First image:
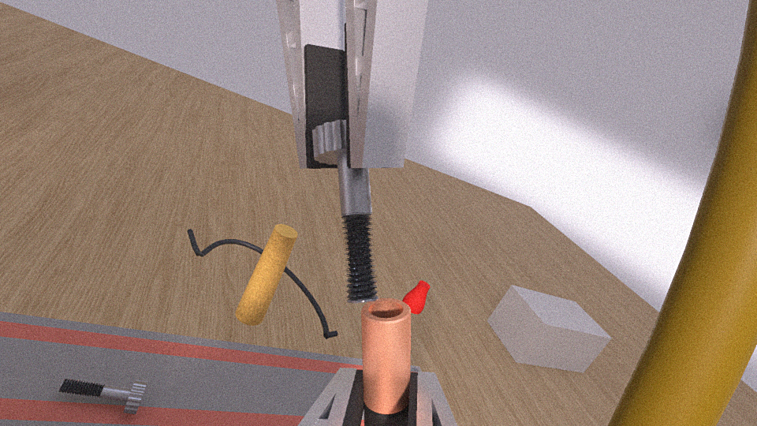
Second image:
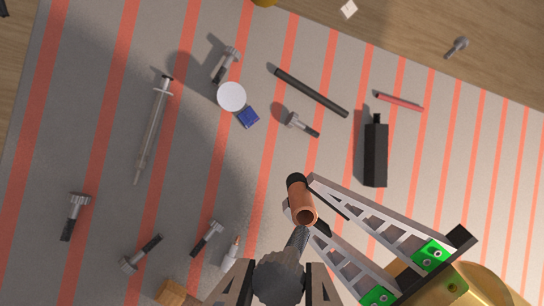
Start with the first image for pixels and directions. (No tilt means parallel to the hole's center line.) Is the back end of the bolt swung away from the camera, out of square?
Yes
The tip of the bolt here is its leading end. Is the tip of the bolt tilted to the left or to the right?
The tip is tilted to the right.
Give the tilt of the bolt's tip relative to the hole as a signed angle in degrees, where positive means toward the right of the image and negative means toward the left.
+3°
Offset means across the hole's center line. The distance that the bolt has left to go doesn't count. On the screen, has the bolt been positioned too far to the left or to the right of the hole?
It has been positioned too far to the left.
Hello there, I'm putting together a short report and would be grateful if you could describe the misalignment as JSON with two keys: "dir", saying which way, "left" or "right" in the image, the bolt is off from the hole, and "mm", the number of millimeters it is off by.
{"dir": "left", "mm": 6}
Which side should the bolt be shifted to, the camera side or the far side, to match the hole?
The far side, 2 mm.
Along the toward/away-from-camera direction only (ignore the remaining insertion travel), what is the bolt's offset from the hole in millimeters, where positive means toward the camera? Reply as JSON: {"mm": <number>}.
{"mm": 2}
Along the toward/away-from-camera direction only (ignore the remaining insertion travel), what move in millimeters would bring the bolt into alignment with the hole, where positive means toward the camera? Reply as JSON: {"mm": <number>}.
{"mm": -2}
